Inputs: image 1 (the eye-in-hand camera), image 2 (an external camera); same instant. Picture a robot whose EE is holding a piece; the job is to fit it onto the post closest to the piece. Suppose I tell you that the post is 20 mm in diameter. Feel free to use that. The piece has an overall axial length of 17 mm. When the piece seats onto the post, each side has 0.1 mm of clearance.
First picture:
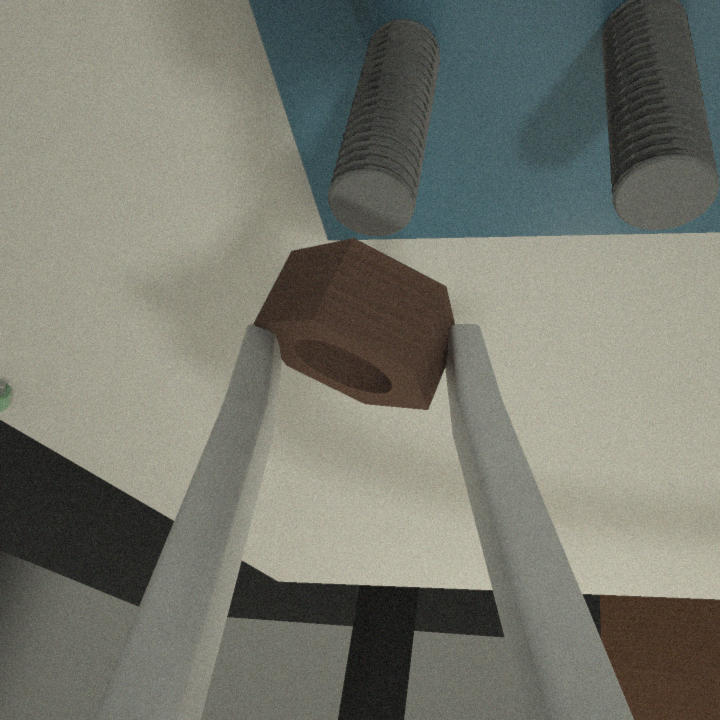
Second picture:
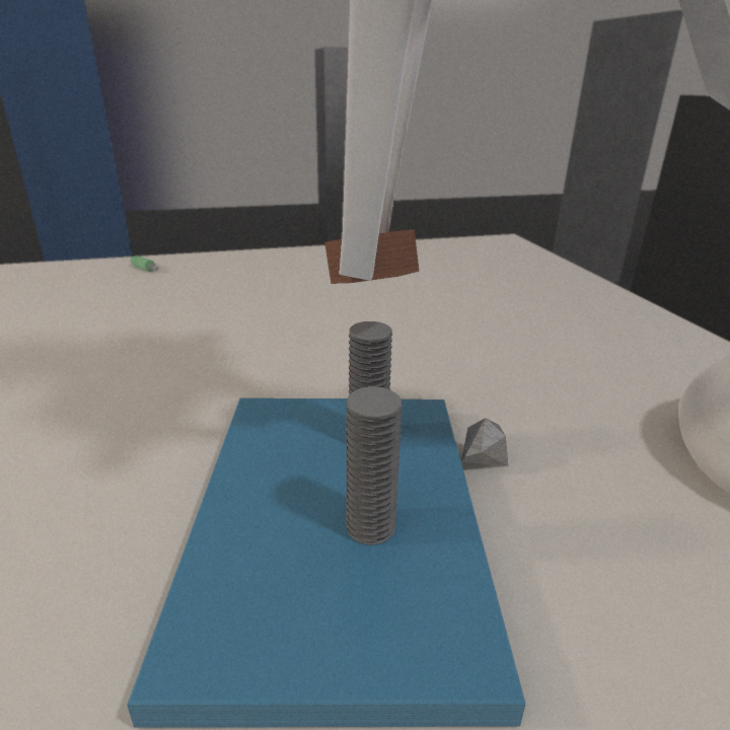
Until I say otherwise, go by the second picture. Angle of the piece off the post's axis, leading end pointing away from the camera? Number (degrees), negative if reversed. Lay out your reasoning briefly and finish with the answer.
Leading end at [375, 277]
10 mm back along its center line: [371, 253]
If it were straight, that would be at [375, 254]
The difference has a component of 1.9 px away from the camera
At about 0.7 px/mm, that's 1.9 / 0.7 = 2.7 mm
Its rear end leans asin(2.7 / 10) = 16° that way, so its leading end points toward the camera
So: -16

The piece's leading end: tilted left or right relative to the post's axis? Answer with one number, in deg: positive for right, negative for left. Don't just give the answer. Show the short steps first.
Leading end at [375, 277]
10 mm back along its center line: [371, 253]
If it were straight, that would be at [375, 254]
The difference has a component of 3.9 px left
At about 2.45 px/mm, that's 3.9 / 2.45 = 1.6 mm
Its rear end leans asin(1.6 / 10) = 9° that way, so its leading end points right
So: 9

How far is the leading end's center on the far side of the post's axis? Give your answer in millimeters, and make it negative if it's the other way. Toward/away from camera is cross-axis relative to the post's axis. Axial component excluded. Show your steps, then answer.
The second picture: leading end at [375, 277], post at [370, 329]
The first picture: leading end at [376, 293], post at [370, 206]
Let g be the gap along the axis, d the offset away from the second picture's camera, and s the offset to the right in the second picture
s ≈ 1.3 mm
In the second picture it looks 21.3 mm out along the axis: 0.91 g + 0.41 d = 21.3
In the first picture it looks 4.9 mm across the axis (right is positive): -0.95 d - 0.31 s = 4.9
Solving: g = 25.9 mm, d = -5.6 mm
So: -5.6
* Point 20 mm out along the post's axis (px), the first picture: [355, 274]
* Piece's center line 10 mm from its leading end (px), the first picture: [356, 336]
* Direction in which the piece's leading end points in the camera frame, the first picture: [0.39, -0.86, 0.32]
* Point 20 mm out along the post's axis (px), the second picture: [371, 286]
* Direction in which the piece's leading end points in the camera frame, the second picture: [0.14, 0.97, 0.20]
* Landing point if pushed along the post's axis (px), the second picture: [373, 334]
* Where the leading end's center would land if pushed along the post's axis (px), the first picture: [394, 202]
